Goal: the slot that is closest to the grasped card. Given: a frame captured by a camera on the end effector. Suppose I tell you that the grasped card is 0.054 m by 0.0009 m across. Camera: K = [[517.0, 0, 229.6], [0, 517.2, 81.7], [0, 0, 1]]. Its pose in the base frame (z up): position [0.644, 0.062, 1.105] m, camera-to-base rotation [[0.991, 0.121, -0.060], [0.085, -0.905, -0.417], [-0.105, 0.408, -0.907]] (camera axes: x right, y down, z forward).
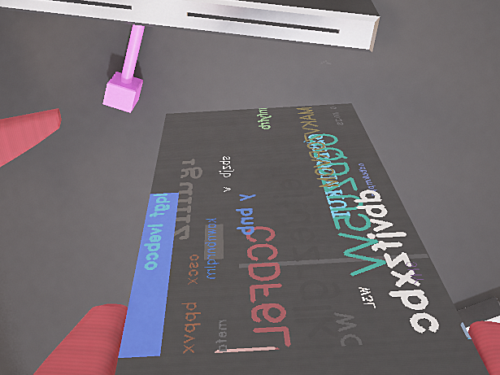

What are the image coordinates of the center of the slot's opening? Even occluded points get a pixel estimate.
(262, 23)

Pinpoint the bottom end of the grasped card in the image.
(258, 109)

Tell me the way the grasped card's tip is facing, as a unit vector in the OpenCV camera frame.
[-0.02, -0.42, 0.91]

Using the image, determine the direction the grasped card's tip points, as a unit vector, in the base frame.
[-0.12, 0.00, -0.99]

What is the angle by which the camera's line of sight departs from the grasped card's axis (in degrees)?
28.2

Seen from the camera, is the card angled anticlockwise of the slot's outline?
Yes

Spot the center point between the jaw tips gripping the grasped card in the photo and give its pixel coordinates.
(293, 321)

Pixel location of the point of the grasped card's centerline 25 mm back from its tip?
(265, 156)

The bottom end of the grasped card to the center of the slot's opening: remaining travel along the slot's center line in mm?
42.8 mm

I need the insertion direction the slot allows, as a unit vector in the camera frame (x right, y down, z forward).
[0.10, -0.41, 0.91]

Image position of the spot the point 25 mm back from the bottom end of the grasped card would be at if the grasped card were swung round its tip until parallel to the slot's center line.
(253, 155)

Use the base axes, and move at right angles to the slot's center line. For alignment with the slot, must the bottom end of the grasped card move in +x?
no

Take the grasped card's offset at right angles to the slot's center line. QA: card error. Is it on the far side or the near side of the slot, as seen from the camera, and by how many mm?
Far side, 12.5 mm

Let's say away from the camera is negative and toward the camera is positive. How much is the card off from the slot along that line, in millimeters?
-12.5 mm

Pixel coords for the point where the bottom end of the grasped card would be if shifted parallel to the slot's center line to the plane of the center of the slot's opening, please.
(265, 56)

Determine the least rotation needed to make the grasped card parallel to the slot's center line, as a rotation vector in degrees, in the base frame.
[0, -7, 0]

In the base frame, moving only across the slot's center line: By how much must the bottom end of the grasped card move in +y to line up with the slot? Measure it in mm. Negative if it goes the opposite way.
12.5

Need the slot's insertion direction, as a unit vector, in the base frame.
[0.00, 0.00, -1.00]

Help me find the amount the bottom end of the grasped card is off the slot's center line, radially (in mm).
12.7
